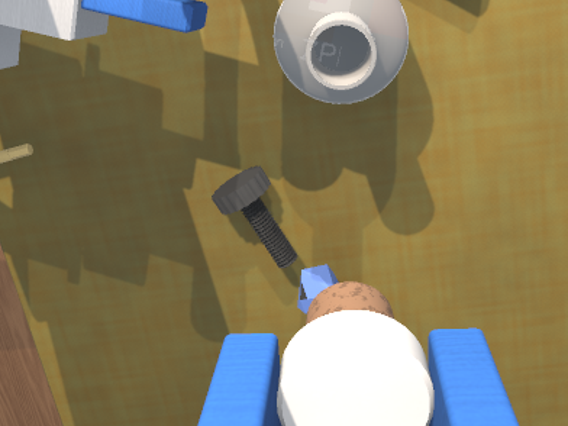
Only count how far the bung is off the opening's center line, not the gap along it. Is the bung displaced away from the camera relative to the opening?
Yes
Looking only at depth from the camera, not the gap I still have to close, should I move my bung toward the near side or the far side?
Toward the near side.
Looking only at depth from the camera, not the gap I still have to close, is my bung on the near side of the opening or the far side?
It's on the far side.
